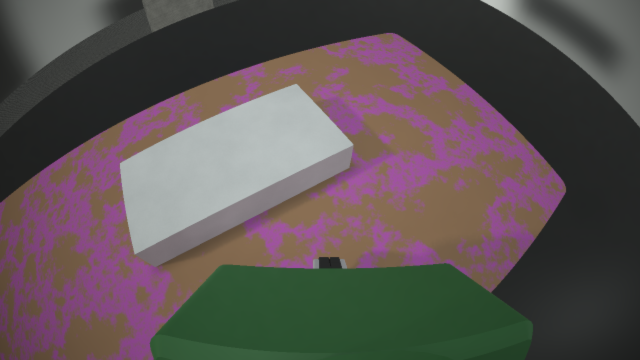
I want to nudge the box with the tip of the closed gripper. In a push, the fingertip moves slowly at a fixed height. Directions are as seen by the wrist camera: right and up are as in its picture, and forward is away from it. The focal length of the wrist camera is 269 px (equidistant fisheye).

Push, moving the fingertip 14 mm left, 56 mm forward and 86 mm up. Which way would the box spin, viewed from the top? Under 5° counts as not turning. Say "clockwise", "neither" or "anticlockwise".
anticlockwise
